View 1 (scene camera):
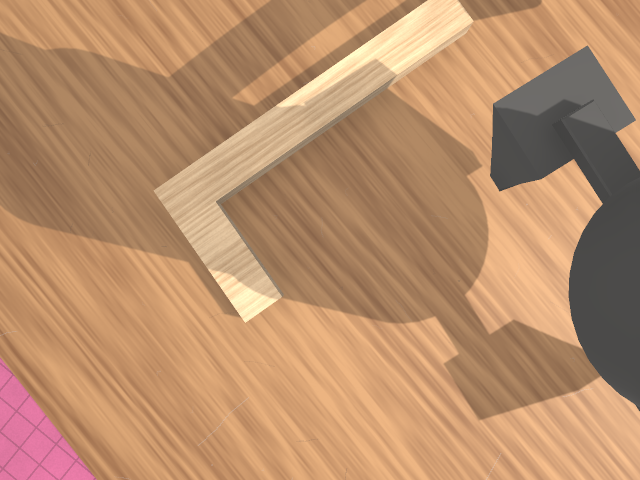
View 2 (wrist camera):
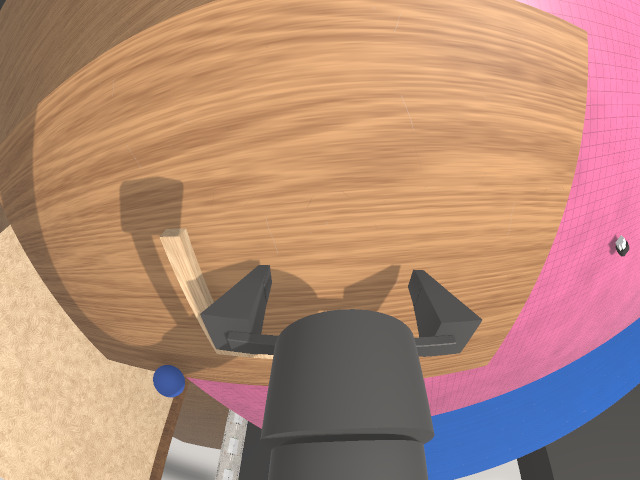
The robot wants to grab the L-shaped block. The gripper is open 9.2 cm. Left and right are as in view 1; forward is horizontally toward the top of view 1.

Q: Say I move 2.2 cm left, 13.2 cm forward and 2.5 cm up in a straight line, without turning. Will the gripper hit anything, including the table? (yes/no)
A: no
